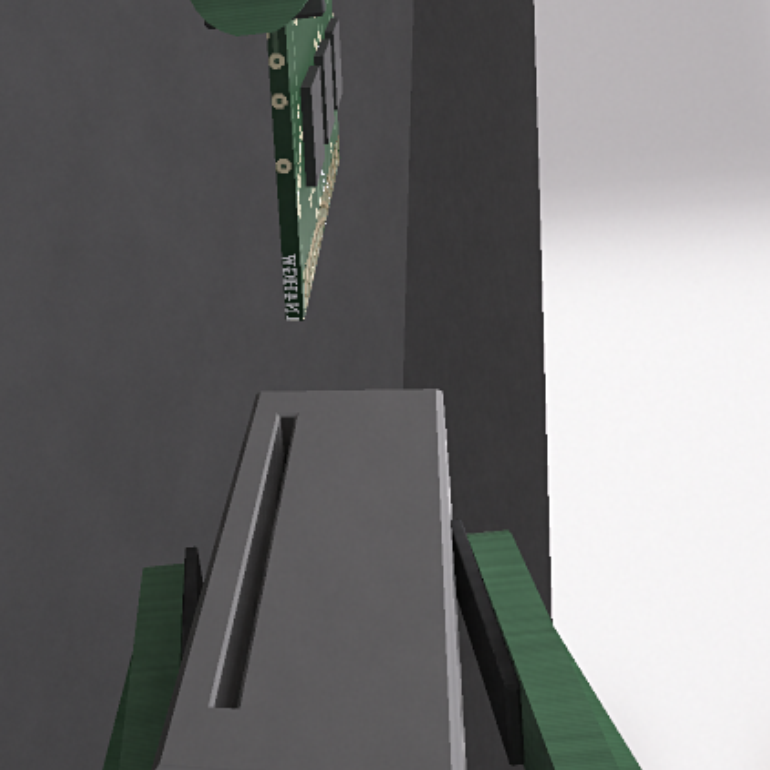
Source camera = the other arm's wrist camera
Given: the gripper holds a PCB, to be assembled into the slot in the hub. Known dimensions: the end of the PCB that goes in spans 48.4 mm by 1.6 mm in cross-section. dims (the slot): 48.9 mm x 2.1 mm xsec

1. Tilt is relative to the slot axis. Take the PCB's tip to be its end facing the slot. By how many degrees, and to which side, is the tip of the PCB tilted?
2.5° to the left
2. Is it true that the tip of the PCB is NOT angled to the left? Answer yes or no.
no
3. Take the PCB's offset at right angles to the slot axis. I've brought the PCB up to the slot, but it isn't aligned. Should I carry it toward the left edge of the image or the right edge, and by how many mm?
The left edge, 10 mm
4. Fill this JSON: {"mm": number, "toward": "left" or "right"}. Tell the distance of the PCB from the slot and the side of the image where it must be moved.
{"mm": 10, "toward": "left"}
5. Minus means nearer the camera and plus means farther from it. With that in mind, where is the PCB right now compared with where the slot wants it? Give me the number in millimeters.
+9 mm
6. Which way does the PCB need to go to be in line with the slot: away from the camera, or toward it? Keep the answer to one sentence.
It needs to go toward the camera.
